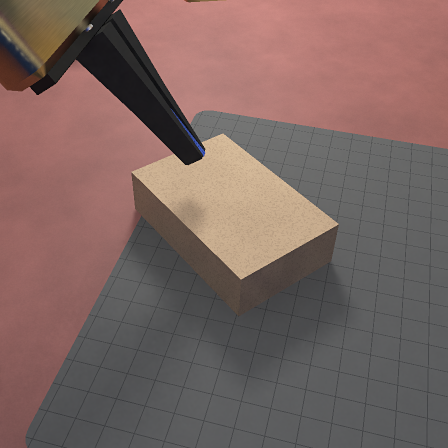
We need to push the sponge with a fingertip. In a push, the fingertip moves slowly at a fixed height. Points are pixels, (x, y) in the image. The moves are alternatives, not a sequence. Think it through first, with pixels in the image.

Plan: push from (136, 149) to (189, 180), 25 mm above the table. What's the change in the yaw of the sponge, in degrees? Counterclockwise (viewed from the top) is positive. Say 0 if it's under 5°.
Center of mass: (230, 216)
Looking along the push, its line passes 1 mm right of the center of mass.
That leaves almost no lever to turn it.
Answer: 0

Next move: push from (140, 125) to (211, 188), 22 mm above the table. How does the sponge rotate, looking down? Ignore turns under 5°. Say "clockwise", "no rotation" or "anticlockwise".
Center of mass: (230, 216)
Looking along the push, its line passes 1 mm left of the center of mass.
That leaves almost no lever to turn it.
Answer: no rotation

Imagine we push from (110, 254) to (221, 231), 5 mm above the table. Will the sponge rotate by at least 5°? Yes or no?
Center of mass: (230, 216)
Looking along the push, its line passes 1 mm right of the center of mass.
That leaves almost no lever to turn it.
Answer: No
